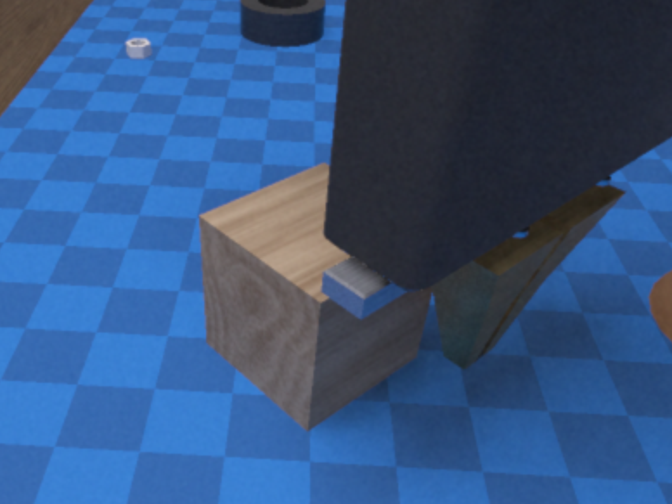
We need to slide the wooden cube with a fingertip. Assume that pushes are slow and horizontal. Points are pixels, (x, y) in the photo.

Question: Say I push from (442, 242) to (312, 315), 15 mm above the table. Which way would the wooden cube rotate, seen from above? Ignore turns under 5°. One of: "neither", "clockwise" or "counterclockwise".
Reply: neither
